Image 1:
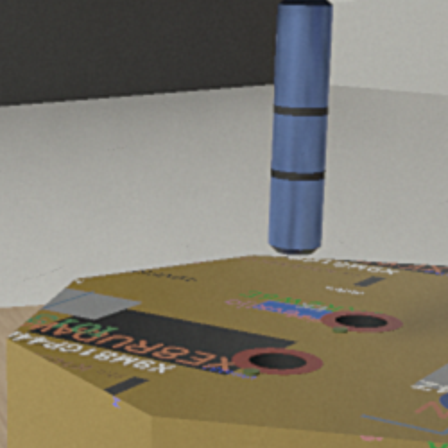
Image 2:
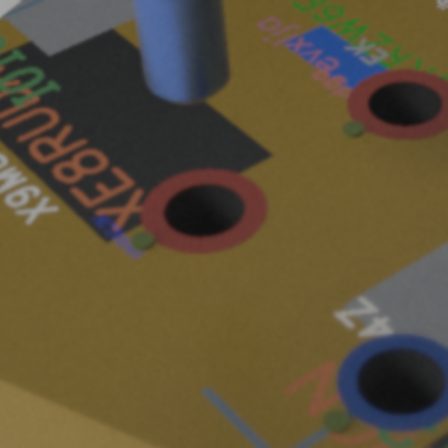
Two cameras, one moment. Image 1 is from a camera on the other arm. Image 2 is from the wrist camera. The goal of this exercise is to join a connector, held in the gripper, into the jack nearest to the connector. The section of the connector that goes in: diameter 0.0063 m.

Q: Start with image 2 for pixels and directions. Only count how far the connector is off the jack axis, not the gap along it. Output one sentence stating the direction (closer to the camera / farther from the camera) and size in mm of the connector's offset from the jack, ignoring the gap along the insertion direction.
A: The connector is 2.6 mm closer to the camera.
